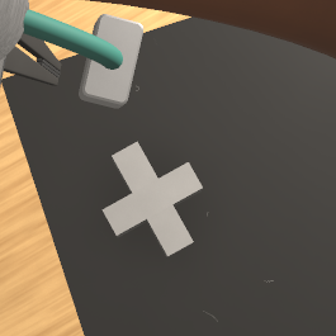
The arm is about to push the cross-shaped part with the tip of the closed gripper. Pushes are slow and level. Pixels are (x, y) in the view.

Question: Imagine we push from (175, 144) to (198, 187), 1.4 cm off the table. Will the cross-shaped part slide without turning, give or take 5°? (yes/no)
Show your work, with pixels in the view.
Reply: In the view, it goes mostly down.
The center of mass is at (152, 200).
The push's line passes right of the center of mass.
Pushing down, right of the center of mass, turns it clockwise.
Answer: no
